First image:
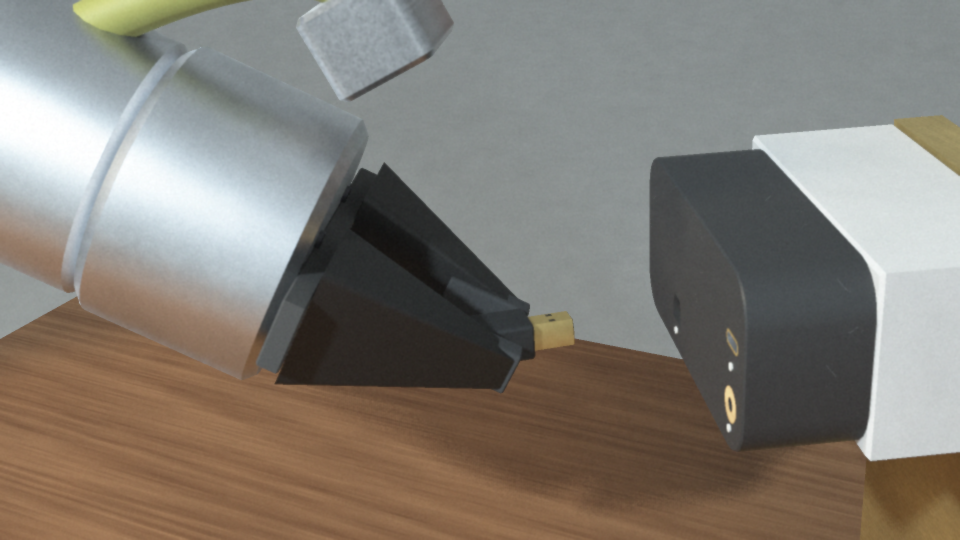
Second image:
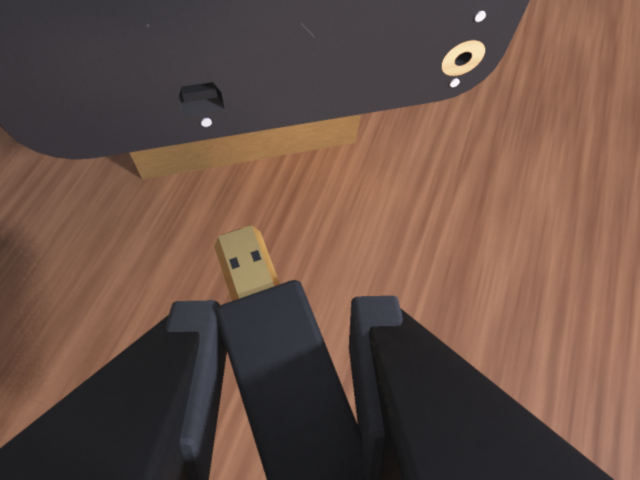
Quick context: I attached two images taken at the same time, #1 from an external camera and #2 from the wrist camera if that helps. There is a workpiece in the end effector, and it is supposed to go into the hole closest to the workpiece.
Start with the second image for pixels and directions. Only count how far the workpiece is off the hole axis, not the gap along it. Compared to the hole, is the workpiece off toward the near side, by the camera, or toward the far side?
Toward the far side, 1.5 mm.

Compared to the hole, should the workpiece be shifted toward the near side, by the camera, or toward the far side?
Toward the near side, 1.5 mm.

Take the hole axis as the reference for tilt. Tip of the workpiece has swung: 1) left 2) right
1

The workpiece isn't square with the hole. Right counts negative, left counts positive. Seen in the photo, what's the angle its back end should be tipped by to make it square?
7°
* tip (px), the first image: x=570, y=326
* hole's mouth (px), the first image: x=677, y=309
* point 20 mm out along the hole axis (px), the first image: x=606, y=315
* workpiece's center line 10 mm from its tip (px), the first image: x=535, y=331
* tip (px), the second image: x=237, y=239
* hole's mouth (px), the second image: x=200, y=98
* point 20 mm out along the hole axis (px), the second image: x=216, y=184
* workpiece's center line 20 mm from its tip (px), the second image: x=276, y=349
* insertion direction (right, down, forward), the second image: [-0.24, -0.87, 0.43]
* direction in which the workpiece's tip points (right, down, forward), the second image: [-0.36, -0.84, 0.41]
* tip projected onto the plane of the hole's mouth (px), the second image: x=210, y=103
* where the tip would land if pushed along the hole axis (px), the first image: x=678, y=316

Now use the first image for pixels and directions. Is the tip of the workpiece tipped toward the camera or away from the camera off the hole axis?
away

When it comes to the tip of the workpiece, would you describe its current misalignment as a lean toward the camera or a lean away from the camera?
Away

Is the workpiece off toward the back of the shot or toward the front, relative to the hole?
Toward the front

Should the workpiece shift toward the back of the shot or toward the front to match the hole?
Toward the back
